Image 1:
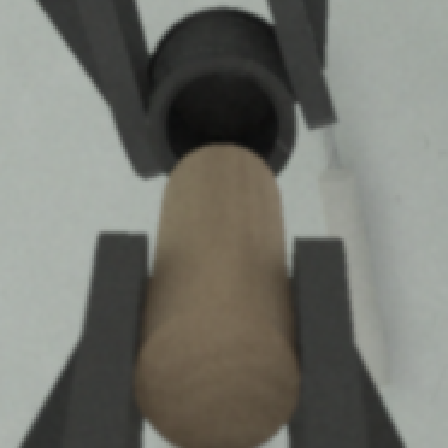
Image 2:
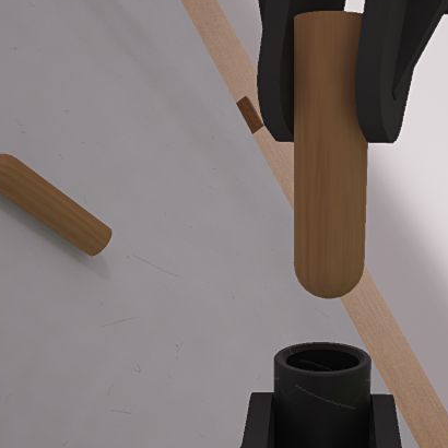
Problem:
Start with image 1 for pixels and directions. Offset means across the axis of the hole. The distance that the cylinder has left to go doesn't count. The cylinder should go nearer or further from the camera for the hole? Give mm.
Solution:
Nearer, 4.1 mm.
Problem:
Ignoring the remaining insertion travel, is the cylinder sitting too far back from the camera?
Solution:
Yes.
